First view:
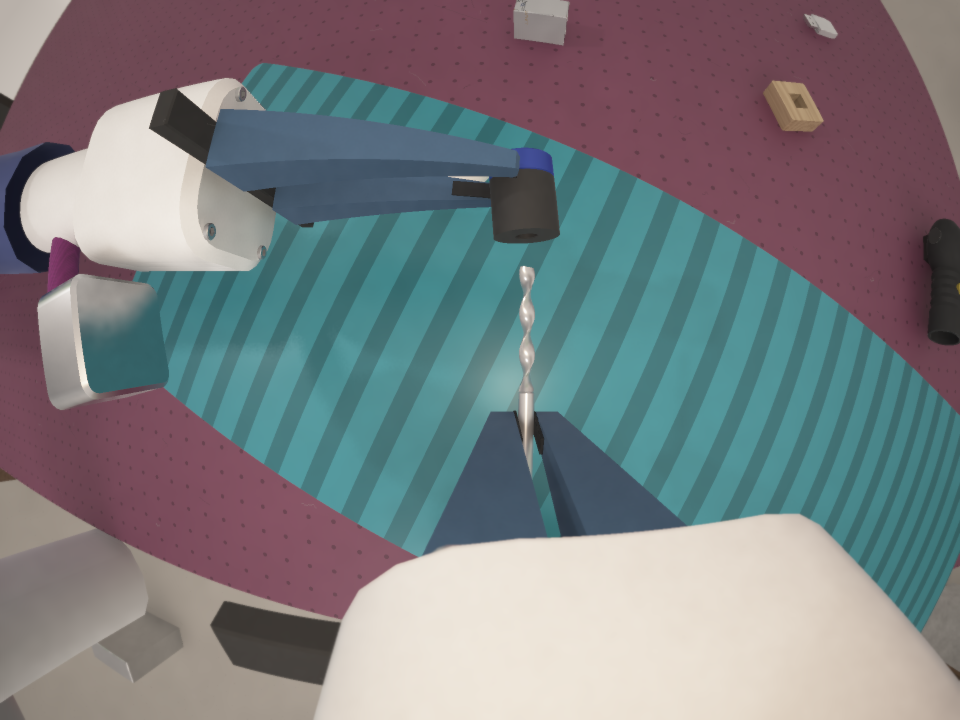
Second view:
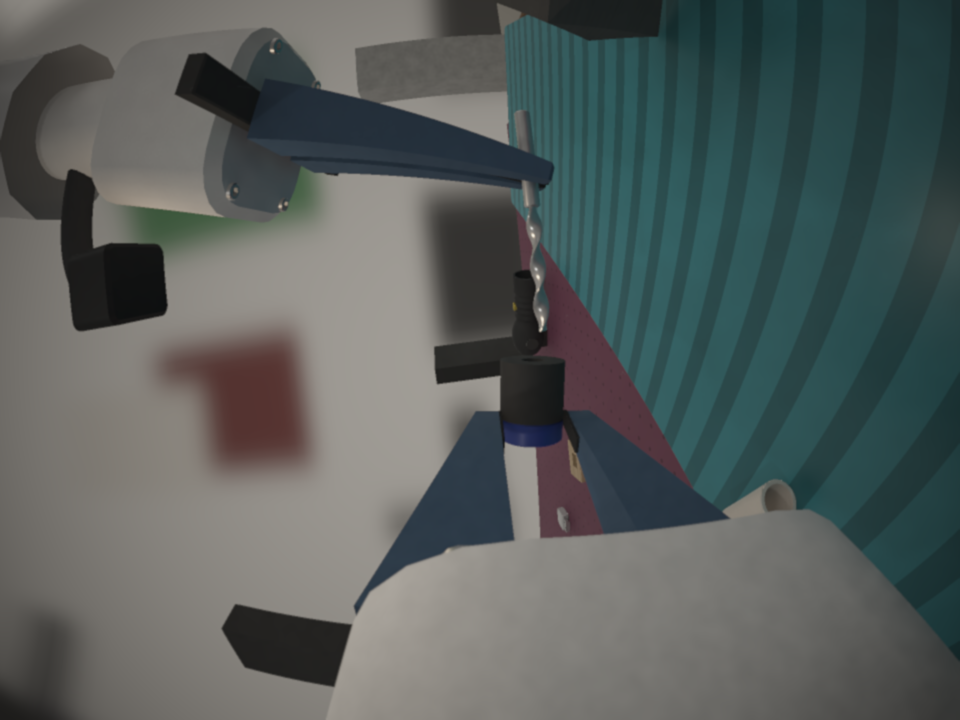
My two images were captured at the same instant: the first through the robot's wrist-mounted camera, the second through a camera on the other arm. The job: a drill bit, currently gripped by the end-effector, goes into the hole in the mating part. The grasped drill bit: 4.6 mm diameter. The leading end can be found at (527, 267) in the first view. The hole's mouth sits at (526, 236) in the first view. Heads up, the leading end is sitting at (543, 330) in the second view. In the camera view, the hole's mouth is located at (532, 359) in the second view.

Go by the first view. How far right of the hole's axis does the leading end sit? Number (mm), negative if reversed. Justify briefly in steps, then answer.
Leading end at (527, 267), hole at (526, 236)
Gap along the axis ≈ 8.8 mm
Pushed straight in, it lands at (524, 238)
Its miss has a component of 2.2 px left
Scale that way ≈ 3.44 px/mm
Offset = 2.2 / 3.44 = 0.6 mm
Final answer: -0.6
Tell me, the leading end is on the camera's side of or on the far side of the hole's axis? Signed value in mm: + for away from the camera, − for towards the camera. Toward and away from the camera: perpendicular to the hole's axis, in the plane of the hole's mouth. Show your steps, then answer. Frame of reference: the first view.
The first view: leading end at (527, 267), hole at (526, 236)
The second view: leading end at (543, 330), hole at (532, 359)
Let g be the gap along the axis, d the offset away from the first view's camera, and s the offset to the right in the first view
s ≈ -0.6 mm
In the first view it looks 9.2 mm out along the axis: 0.97 g + 0.22 d = 9.2
In the second view it looks 2.8 mm across the axis (right is positive): 0.96 d - 0.27 s = 2.8
Solving: g = 8.9 mm, d = 2.7 mm
Final answer: +2.7
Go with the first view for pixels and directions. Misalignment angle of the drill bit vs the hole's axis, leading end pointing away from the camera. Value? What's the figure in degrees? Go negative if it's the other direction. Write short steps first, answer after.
Leading end at (527, 267)
50 mm back along its center line: (525, 441)
If it were straight, that would be at (537, 437)
The difference has a component of 4.6 px towards the camera
At about 0.85 px/mm, that's 4.6 / 0.85 = 5.4 mm
Its tail end leans asin(5.4 / 50) = 6° that way, so its leading end points away from the camera
Final answer: +6
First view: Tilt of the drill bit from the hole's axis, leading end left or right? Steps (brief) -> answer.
Leading end at (527, 267)
50 mm back along its center line: (525, 441)
If it were straight, that would be at (537, 437)
The difference has a component of 11.4 px left
At about 3.44 px/mm, that's 11.4 / 3.44 = 3.3 mm
Its tail end leans asin(3.3 / 50) = 4° that way, so its leading end points right
Final answer: Right
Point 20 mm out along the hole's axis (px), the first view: (531, 305)
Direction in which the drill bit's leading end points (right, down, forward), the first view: [0.02, -1.00, 0.04]
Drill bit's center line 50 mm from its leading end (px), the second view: (527, 159)
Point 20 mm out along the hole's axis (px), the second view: (533, 291)
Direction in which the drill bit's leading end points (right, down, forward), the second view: [0.10, 0.97, 0.22]
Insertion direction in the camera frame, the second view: [0.00, 0.99, 0.14]
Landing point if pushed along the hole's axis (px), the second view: (542, 359)
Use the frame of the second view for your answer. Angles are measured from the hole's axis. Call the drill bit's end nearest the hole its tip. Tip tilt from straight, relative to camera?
5° away from the camera.
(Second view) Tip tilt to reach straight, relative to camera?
5° toward the camera.
